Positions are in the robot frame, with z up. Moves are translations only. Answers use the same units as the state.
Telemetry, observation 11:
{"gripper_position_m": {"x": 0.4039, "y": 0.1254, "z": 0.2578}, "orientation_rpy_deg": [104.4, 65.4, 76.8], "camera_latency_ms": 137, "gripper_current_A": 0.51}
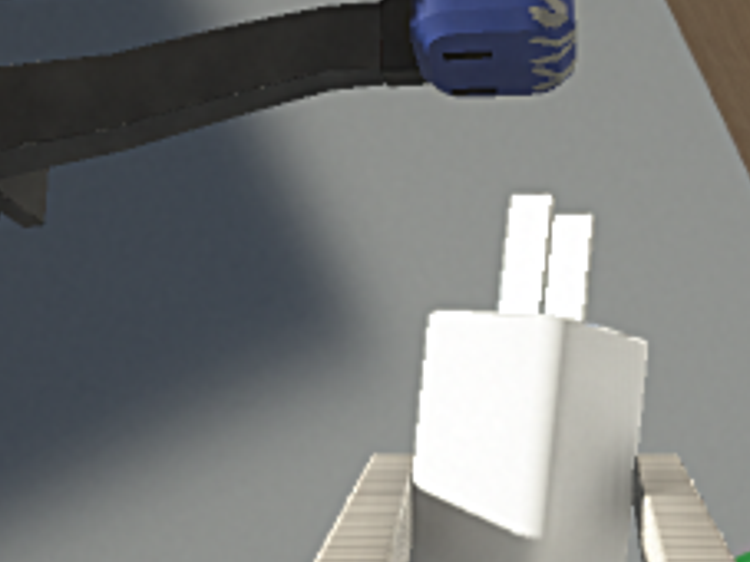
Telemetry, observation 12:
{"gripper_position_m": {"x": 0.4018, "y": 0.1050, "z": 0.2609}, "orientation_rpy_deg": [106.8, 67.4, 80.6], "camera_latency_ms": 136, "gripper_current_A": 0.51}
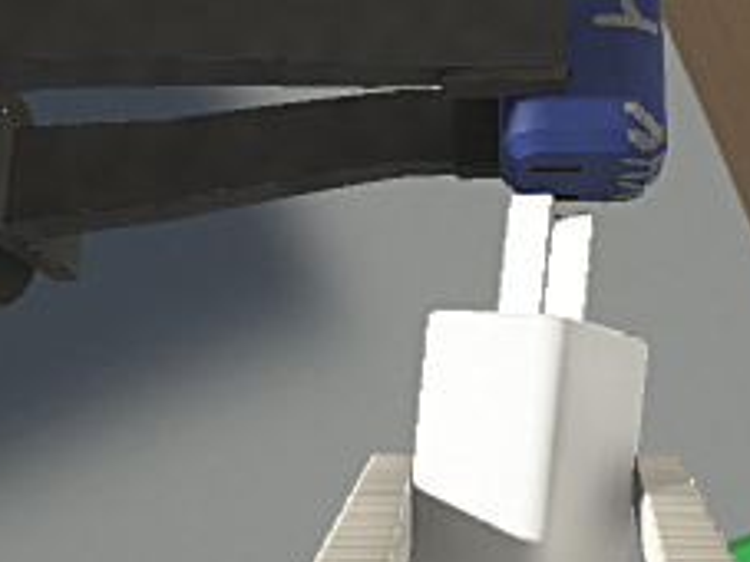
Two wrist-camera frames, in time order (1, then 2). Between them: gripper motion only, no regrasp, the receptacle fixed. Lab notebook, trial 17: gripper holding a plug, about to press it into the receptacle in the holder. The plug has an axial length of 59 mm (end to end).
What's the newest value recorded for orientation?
[106.8, 67.4, 80.6]
